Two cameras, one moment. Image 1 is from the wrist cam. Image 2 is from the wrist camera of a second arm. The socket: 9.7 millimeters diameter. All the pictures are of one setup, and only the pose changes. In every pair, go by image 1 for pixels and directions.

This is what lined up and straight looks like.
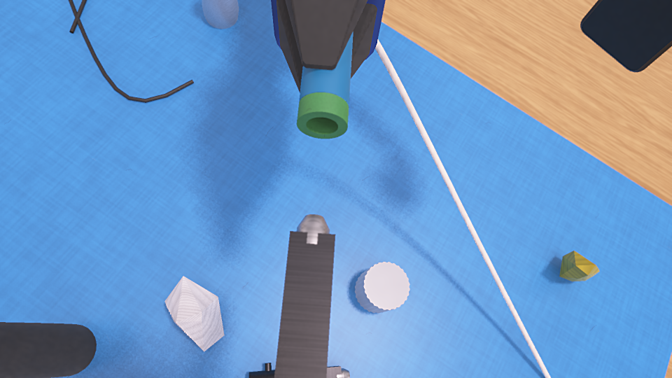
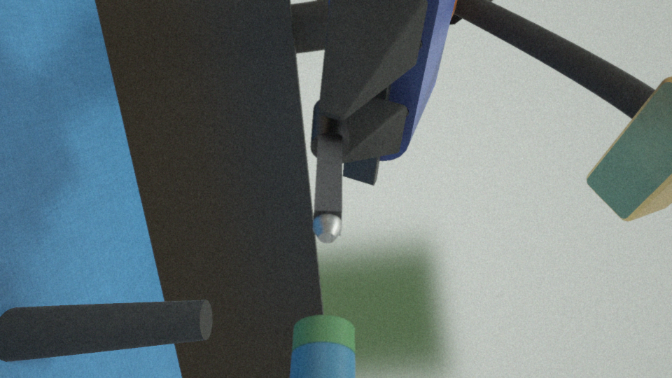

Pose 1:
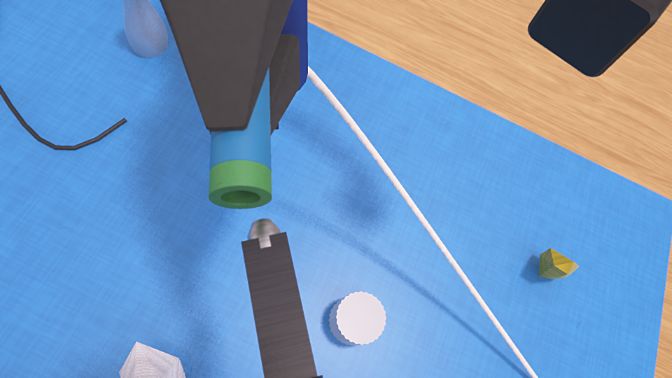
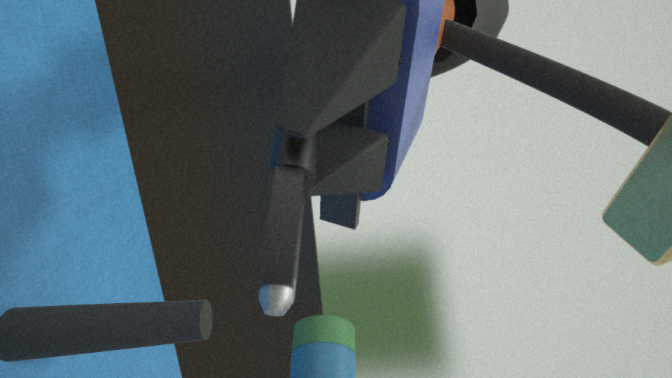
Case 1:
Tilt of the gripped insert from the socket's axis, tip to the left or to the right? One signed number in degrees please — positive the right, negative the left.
-9.4
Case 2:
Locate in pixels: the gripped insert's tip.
[261, 222]
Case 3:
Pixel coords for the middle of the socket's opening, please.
[240, 198]

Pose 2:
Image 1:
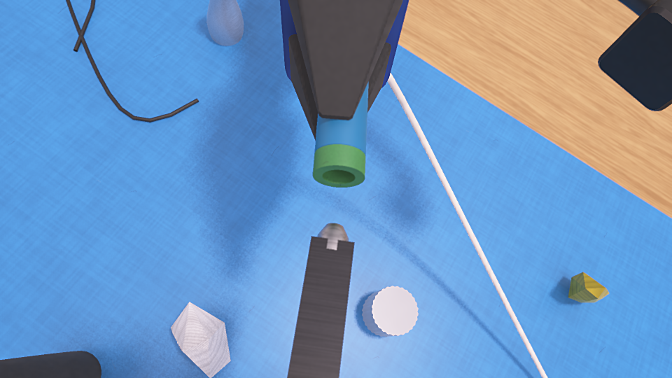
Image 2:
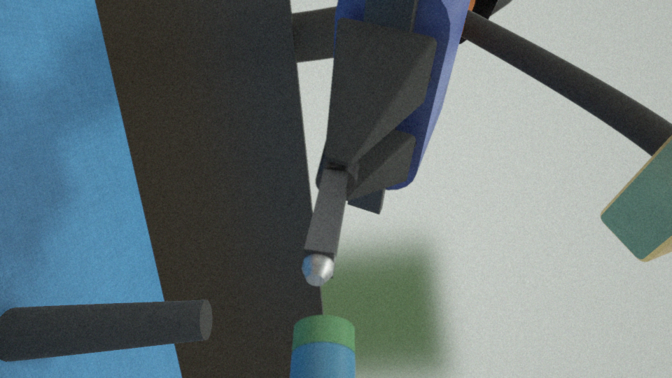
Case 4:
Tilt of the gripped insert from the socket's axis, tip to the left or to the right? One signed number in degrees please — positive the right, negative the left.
4.0
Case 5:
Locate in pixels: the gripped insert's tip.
[334, 227]
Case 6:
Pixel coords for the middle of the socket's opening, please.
[338, 177]

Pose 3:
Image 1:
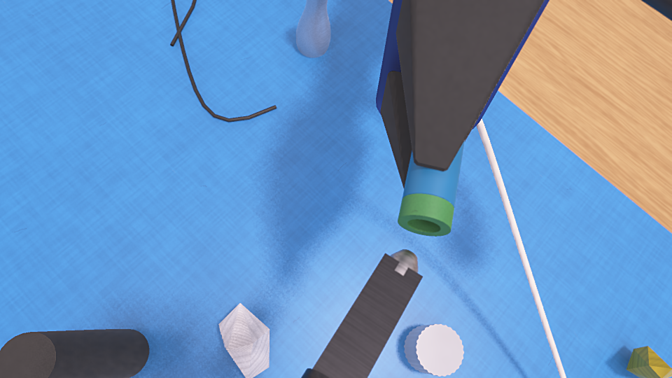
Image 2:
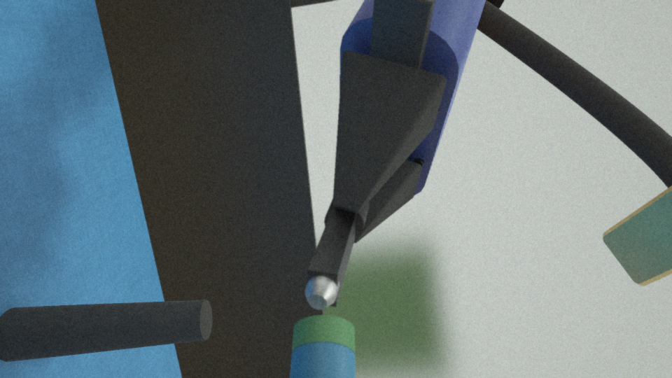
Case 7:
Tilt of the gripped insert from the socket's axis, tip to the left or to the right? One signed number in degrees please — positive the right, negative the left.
16.7
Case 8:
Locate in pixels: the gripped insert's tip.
[409, 255]
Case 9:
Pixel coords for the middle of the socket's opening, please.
[423, 226]

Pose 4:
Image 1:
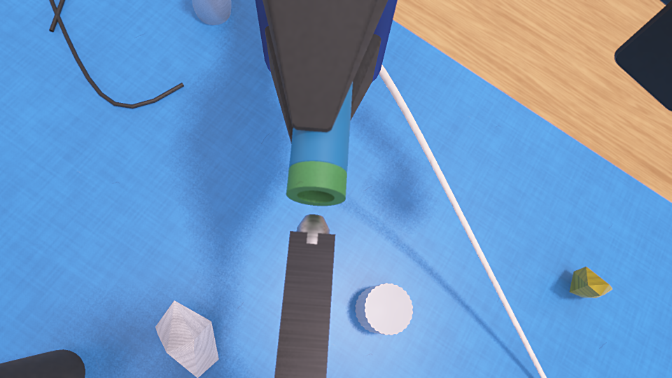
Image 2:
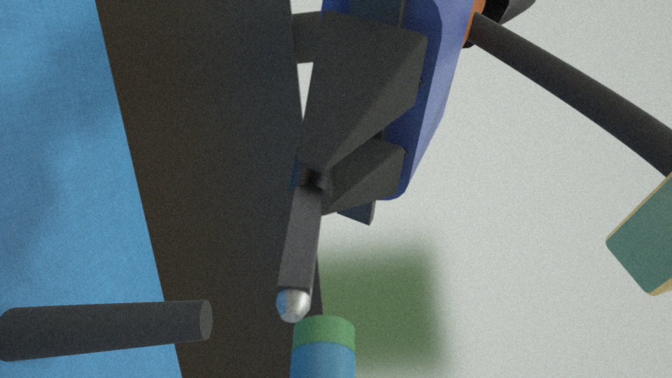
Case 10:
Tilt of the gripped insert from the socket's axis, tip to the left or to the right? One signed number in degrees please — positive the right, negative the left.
0.0
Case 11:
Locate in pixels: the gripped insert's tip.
[314, 217]
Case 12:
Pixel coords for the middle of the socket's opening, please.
[315, 196]
